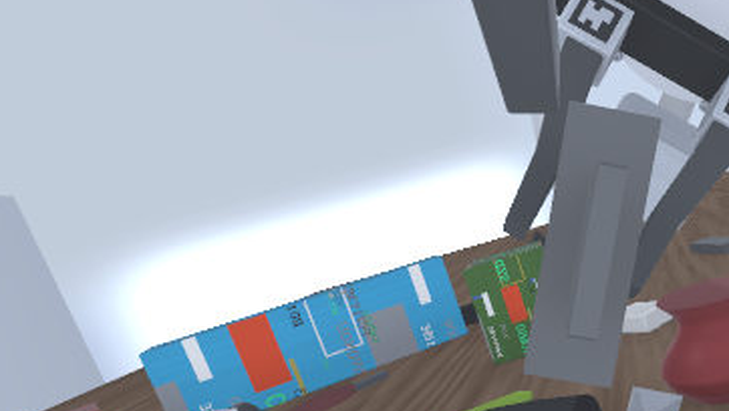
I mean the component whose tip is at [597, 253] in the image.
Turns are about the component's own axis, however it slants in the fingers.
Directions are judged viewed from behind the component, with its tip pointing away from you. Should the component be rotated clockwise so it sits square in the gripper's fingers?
no

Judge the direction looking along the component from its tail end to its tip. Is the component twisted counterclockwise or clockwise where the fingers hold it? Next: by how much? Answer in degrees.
clockwise, 18°
